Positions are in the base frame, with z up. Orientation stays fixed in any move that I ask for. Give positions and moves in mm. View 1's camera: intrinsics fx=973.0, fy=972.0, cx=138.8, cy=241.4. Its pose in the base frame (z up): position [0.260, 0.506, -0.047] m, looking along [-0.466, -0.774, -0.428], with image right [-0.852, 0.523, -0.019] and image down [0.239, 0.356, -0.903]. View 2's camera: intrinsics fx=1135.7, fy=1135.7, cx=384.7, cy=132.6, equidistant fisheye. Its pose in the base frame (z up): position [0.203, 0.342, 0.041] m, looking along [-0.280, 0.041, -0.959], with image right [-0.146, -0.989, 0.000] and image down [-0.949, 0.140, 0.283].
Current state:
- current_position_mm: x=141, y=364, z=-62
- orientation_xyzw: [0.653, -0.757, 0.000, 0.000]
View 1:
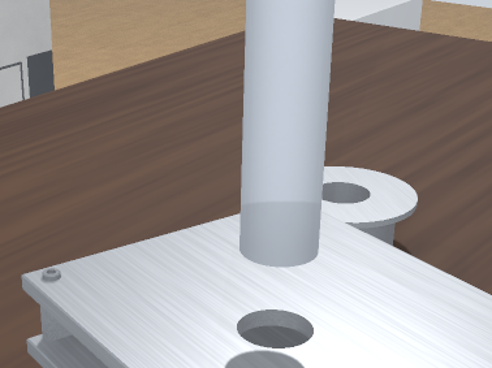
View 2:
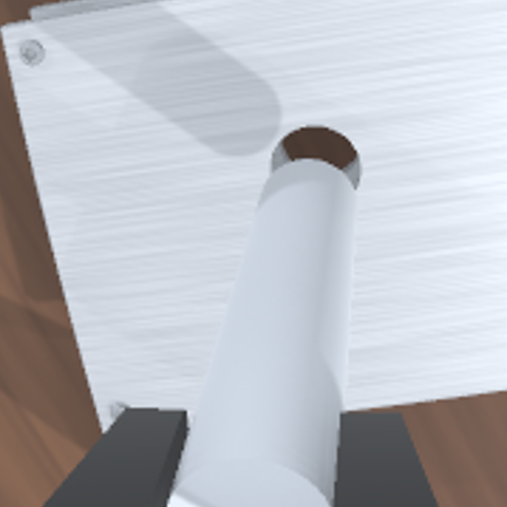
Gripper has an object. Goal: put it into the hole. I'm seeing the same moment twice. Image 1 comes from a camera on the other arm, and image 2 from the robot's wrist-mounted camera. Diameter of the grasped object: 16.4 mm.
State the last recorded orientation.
[0.653, -0.757, 0.000, 0.000]
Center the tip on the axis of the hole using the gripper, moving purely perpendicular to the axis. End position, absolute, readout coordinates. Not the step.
x=141, y=364, z=-62
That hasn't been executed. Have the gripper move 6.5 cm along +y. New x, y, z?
x=141, y=429, z=-62
